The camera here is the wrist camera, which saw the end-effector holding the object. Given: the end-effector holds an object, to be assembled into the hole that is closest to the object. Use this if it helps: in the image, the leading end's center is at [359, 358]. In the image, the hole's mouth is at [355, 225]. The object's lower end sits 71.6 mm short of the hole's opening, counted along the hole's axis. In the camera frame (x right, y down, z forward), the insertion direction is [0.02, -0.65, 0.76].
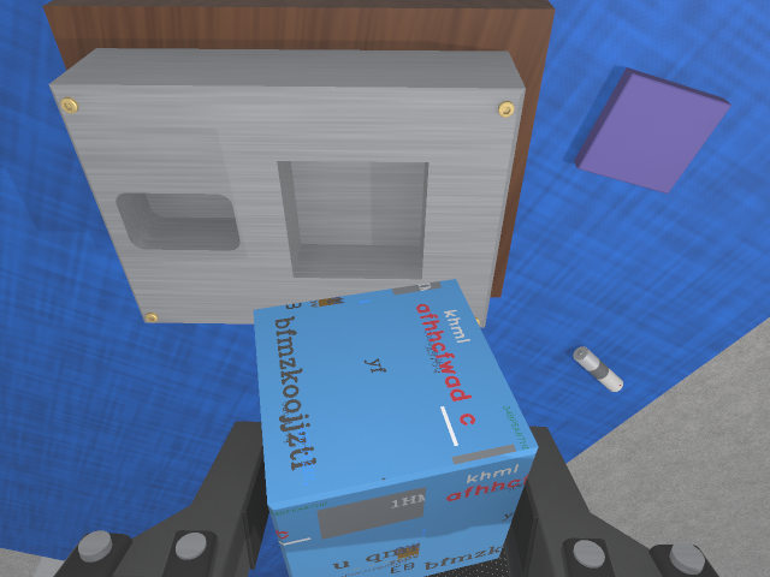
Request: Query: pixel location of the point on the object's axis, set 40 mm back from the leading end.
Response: [398, 509]
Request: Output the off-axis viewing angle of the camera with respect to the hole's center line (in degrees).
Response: 34 deg
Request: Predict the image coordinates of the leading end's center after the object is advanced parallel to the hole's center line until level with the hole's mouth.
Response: [371, 204]
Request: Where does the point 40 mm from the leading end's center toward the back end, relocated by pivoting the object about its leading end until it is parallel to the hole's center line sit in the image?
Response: [348, 512]
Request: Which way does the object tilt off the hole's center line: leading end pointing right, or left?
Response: Left
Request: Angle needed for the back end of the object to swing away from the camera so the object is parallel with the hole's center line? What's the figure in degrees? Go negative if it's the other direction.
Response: 0
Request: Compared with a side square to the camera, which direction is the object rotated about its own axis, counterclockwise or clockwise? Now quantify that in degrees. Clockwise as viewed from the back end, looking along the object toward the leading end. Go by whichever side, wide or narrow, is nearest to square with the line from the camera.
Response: Clockwise, 8 deg
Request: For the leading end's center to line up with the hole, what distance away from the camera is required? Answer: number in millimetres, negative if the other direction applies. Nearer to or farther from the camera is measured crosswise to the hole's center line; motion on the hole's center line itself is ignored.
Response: 9.2
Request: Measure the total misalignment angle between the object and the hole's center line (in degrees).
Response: 14 deg
